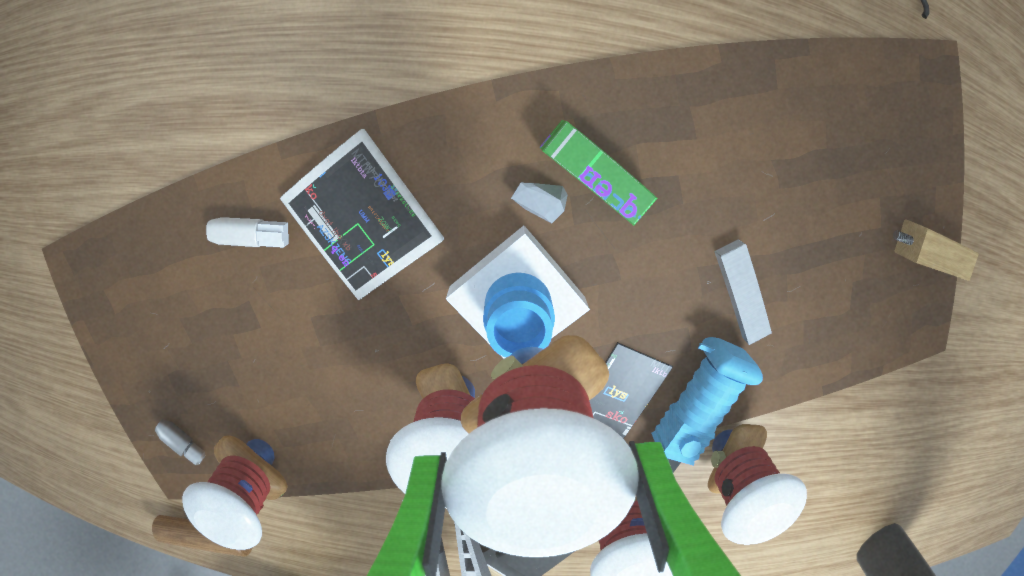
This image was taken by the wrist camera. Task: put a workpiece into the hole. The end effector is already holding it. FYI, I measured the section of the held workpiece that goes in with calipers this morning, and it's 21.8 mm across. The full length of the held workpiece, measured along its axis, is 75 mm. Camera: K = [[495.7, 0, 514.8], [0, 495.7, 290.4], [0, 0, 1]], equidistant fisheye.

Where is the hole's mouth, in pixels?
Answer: [519, 331]
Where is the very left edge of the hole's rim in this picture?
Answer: [493, 333]
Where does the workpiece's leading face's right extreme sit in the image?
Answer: [555, 367]
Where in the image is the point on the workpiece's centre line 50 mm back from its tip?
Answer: [537, 453]
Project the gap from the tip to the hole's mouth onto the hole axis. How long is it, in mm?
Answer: 26.9 mm
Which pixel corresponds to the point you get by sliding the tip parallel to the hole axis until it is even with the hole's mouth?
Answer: [528, 337]
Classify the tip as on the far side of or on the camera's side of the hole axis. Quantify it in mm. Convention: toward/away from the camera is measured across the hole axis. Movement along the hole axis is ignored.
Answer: Far side, 2.9 mm
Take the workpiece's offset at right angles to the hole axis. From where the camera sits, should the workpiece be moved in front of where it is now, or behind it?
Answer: in front
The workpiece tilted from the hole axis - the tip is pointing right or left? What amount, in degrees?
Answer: 0°
